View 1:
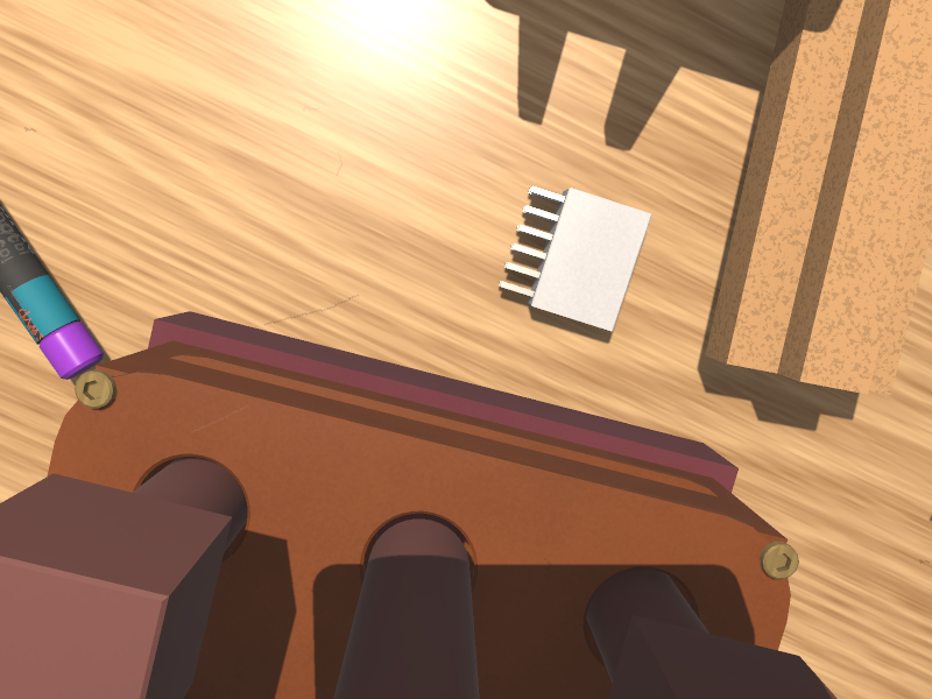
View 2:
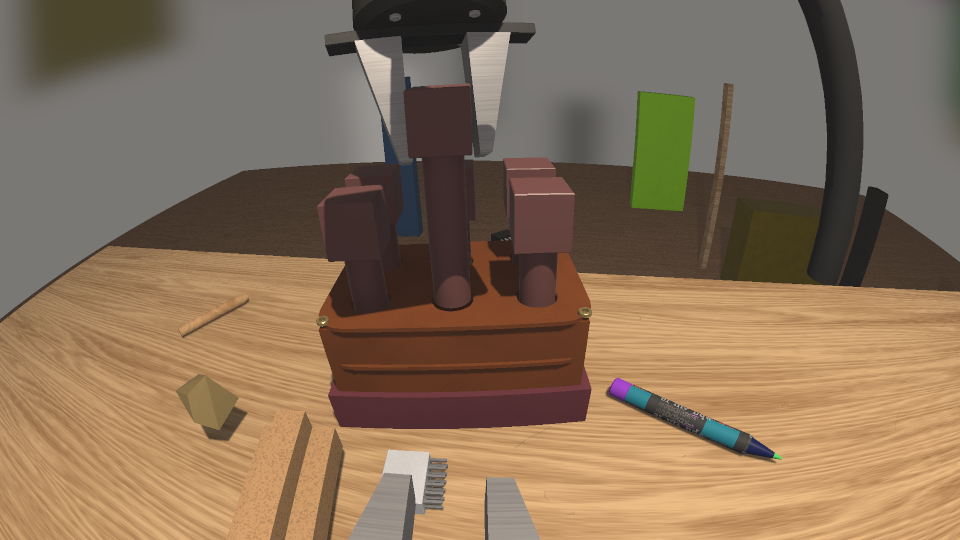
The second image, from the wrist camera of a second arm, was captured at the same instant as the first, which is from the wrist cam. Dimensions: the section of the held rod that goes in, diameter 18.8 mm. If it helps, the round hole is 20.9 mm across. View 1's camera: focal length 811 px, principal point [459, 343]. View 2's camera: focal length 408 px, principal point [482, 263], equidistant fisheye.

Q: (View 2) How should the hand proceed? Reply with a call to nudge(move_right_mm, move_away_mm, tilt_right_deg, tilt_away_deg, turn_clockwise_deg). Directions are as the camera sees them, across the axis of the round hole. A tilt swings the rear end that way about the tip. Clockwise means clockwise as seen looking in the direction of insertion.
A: nudge(0.0, 0.5, 0, 0, 0)
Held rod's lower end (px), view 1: [418, 567]
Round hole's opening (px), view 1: [418, 568]
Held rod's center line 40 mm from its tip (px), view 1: [409, 680]
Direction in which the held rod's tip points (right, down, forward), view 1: [-0.02, -0.11, 0.99]
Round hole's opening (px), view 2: [452, 299]
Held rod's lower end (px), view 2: [452, 298]
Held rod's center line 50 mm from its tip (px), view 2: [446, 205]
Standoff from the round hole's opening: 1.1 mm
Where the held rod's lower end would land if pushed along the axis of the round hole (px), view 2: [452, 299]
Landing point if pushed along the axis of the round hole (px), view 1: [419, 565]
